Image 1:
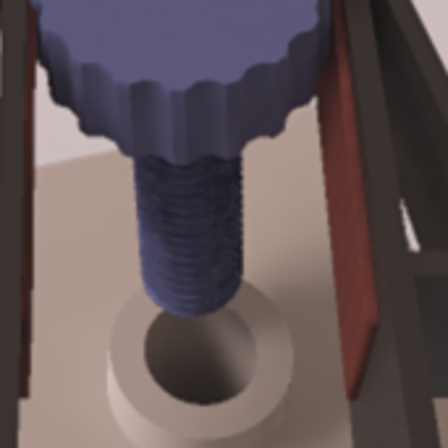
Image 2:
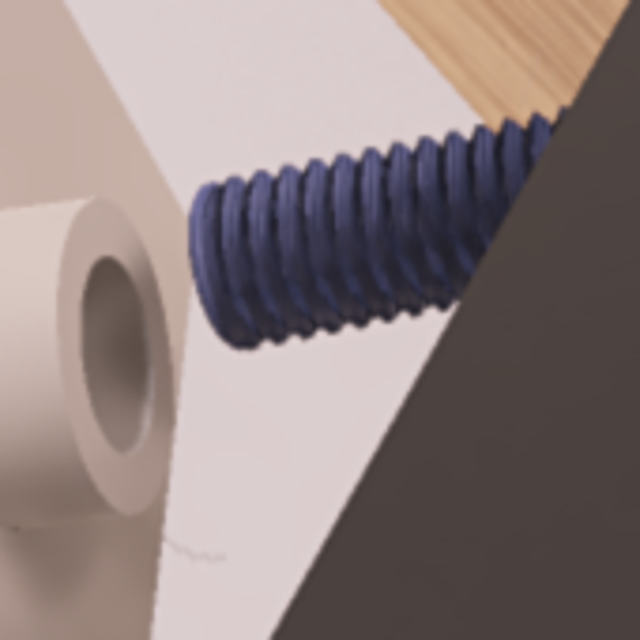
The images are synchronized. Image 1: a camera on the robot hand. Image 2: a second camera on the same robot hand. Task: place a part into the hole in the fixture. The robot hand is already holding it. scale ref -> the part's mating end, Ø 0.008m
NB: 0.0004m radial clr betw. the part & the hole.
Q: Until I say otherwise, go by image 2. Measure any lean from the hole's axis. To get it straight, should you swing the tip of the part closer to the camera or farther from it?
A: closer
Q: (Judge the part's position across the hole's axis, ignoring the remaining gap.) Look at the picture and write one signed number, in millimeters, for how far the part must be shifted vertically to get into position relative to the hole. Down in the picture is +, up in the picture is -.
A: +3.2 mm
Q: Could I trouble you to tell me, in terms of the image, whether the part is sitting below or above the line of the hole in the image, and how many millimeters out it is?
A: Above, 3.2 mm
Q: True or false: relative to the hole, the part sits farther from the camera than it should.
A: True
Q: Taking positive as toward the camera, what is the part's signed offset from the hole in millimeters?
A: -2.8 mm
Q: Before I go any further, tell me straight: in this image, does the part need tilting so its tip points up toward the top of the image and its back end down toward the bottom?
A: Yes
